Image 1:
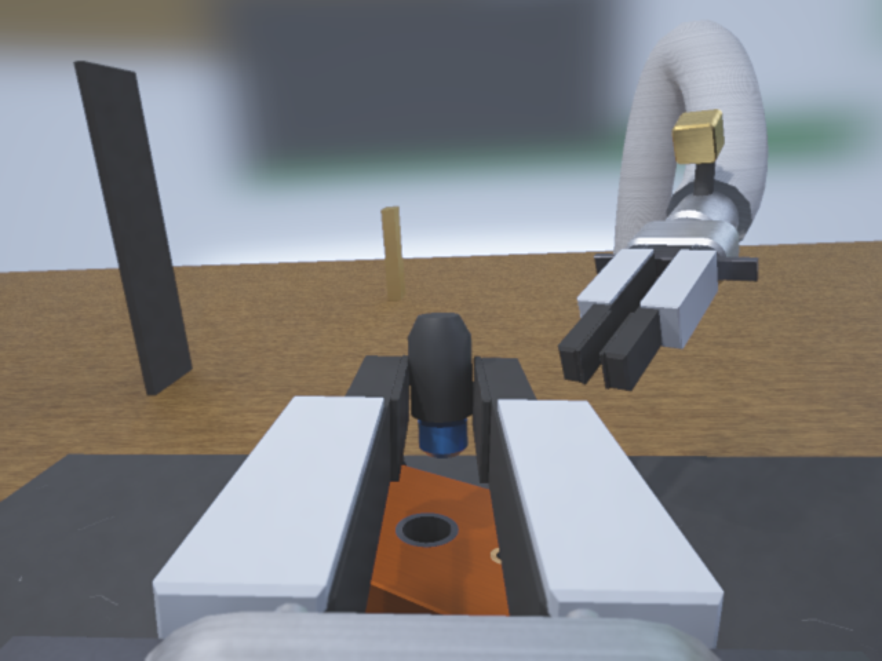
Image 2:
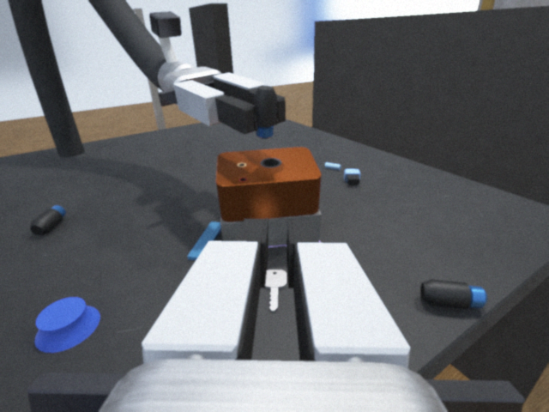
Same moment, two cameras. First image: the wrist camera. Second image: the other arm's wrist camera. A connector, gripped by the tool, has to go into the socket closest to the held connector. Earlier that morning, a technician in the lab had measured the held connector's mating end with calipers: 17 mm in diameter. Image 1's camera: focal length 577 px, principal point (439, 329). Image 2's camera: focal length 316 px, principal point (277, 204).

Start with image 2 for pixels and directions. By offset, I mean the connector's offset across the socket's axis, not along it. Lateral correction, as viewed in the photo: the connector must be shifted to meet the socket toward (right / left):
Right
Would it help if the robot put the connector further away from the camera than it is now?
Yes
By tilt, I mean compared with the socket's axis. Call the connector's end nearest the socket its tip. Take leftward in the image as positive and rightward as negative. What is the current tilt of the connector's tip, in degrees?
4°
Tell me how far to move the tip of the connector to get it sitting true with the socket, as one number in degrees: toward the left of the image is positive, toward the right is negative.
-4°
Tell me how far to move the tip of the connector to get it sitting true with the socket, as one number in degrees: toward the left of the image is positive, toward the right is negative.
-4°
